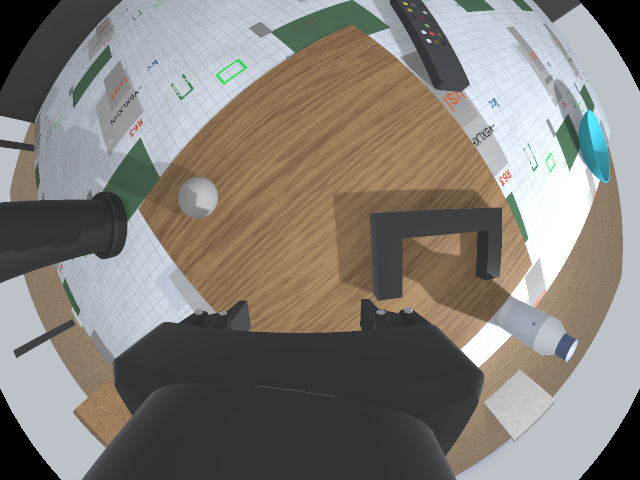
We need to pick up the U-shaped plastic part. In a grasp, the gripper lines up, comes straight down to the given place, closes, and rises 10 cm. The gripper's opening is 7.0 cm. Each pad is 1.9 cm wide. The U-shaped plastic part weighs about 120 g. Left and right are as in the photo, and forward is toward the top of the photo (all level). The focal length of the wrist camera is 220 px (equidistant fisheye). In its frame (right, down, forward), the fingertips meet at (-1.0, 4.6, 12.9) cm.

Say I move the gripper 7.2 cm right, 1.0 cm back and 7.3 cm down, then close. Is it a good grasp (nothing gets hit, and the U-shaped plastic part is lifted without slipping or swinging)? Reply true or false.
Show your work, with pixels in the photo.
Open fingertips: (347, 290) and (415, 285)
Their height above the table: 1.1 cm
Way in: clear.
The fingers overlap it by 1.0 cm from their tips.
Width at the pads: 2.4 cm
Once gripped, the pads press on it head-on.
Weight: about 120 g
Center of mass: (445, 237), 8.0 cm horizontally from the middle of where it's gripped
The pads can hold that.
Answer: true
